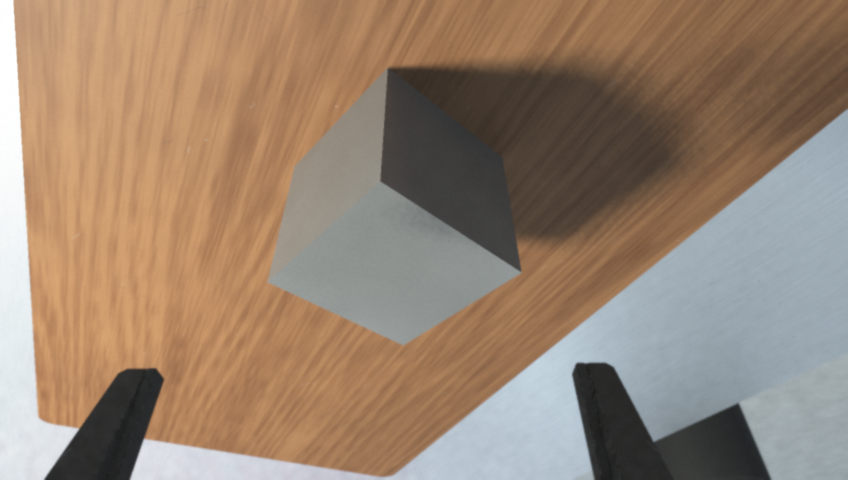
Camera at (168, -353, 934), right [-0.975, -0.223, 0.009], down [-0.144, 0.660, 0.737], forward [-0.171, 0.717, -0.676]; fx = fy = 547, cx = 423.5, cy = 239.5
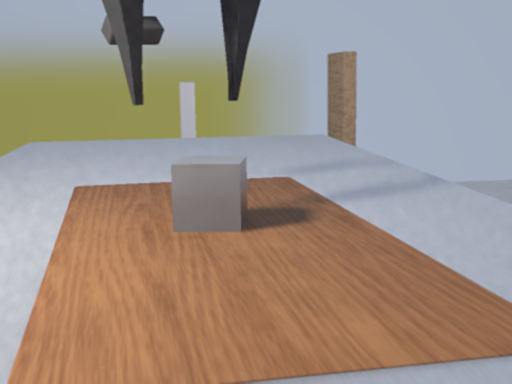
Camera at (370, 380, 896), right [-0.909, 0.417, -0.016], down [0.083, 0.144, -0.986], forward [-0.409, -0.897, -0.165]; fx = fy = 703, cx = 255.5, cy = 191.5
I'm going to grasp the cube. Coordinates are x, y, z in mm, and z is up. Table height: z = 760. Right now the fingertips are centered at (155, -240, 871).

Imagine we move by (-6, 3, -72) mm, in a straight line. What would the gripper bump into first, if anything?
Nothing

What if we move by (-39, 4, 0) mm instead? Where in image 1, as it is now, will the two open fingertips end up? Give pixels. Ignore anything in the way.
(329, 397) and (711, 392)

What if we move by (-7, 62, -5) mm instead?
(213, 456) and (510, 452)

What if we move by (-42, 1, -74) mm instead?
(361, 189) and (643, 185)

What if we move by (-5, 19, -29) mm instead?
(216, 316) and (541, 312)

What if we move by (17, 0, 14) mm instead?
(54, 425) and (510, 419)

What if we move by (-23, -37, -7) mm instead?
(273, 263) and (752, 257)

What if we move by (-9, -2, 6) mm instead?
(193, 397) and (618, 392)
